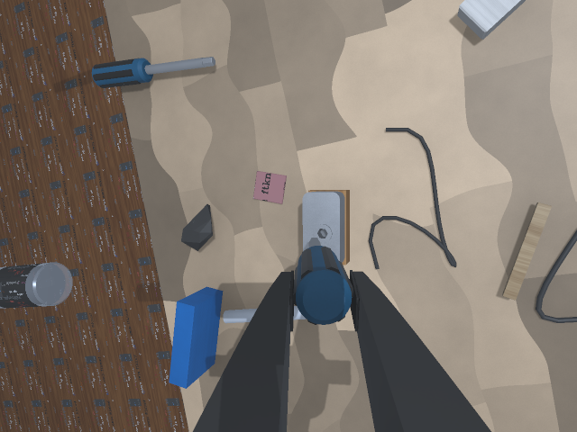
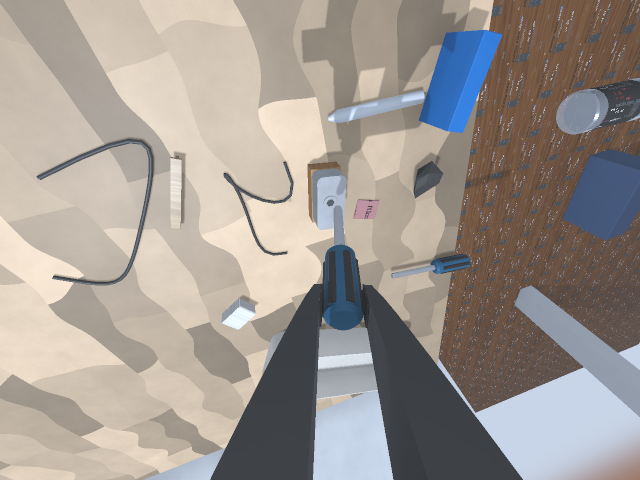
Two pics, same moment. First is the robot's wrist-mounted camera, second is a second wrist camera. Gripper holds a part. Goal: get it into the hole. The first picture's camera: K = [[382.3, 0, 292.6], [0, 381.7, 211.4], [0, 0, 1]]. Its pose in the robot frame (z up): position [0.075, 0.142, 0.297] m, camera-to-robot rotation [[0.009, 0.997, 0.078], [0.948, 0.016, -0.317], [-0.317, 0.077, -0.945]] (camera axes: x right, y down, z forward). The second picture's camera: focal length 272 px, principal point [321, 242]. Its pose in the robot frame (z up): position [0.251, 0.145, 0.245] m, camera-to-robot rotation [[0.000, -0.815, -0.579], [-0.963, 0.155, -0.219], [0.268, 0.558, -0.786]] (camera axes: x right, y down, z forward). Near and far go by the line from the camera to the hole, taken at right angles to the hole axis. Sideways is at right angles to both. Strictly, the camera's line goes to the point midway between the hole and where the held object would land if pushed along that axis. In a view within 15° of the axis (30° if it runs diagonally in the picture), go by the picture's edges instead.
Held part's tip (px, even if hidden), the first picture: [314, 242]
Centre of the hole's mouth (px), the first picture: [322, 233]
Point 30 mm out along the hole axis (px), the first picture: [312, 238]
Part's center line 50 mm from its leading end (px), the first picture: [316, 255]
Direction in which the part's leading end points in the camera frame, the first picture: [0.03, -0.09, 1.00]
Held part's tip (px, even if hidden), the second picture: [337, 208]
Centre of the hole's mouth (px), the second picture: [330, 202]
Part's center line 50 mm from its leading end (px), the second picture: [339, 236]
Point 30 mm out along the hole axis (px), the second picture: [339, 216]
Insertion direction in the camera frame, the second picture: [-0.27, -0.56, 0.79]
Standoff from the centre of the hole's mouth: 21.8 mm
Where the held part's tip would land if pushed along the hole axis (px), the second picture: [331, 199]
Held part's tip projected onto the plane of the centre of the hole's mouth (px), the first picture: [321, 238]

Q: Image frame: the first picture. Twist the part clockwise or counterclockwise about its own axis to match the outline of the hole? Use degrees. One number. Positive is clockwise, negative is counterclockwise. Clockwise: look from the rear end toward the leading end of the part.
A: 0

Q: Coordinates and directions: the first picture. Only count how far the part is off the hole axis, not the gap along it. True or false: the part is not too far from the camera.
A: False

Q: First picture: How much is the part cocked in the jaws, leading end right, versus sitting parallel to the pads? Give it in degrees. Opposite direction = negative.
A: 0

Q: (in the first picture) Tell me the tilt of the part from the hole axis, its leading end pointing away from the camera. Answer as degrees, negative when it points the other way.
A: 14

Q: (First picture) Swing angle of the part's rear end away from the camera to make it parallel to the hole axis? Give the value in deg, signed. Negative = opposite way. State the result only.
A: 14

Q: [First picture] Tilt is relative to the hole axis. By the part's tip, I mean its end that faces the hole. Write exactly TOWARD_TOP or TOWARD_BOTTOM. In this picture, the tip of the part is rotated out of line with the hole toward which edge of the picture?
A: TOWARD_TOP

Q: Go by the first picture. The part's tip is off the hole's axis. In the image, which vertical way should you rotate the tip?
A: Down

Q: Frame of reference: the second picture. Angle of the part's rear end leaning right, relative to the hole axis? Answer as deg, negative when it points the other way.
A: -14

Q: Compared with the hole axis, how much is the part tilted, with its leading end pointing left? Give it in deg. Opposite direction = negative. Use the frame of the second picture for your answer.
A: -14

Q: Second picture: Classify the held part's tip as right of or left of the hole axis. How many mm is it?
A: Right, 2.9 mm

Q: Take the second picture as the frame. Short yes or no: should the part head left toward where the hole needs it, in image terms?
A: Yes
